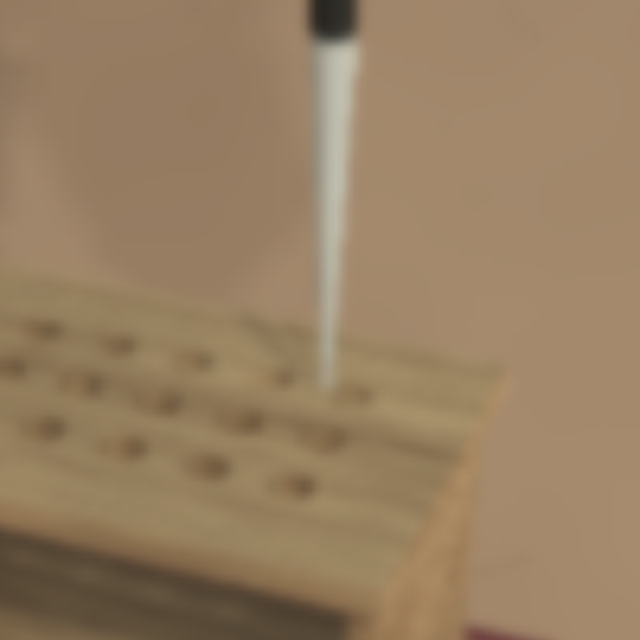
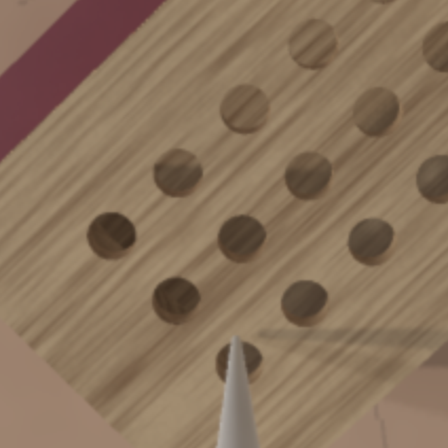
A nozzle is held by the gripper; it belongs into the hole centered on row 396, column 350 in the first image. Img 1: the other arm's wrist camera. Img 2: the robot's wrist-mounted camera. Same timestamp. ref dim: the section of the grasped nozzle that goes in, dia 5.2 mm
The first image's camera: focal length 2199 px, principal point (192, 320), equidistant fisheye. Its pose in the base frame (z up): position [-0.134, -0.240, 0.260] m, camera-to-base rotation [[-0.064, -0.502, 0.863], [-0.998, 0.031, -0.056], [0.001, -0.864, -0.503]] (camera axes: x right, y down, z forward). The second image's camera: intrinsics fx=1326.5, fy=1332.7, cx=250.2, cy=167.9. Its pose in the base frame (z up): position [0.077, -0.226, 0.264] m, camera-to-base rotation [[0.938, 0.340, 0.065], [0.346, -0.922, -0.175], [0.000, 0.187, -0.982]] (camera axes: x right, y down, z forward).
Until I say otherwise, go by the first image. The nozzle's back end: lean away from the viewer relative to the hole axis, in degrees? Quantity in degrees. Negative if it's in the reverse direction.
+1
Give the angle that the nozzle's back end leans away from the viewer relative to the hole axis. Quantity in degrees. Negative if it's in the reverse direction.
+1
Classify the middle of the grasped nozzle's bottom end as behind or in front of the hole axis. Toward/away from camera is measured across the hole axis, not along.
in front
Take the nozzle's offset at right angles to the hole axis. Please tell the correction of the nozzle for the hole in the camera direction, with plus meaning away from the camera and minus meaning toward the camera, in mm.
+2.1 mm
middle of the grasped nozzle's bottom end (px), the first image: (325, 386)
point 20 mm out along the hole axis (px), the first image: (357, 254)
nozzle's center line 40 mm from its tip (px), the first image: (332, 84)
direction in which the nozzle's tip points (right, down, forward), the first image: [0.01, 0.87, 0.49]
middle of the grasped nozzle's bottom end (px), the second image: (236, 339)
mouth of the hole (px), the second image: (239, 364)
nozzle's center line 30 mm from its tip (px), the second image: (238, 440)
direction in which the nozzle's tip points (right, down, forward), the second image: [-0.02, -0.18, 0.98]
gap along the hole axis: 2.7 mm
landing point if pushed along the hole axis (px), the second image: (236, 332)
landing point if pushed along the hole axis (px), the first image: (324, 404)
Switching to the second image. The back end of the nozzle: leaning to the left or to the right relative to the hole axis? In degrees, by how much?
right, 1 degree
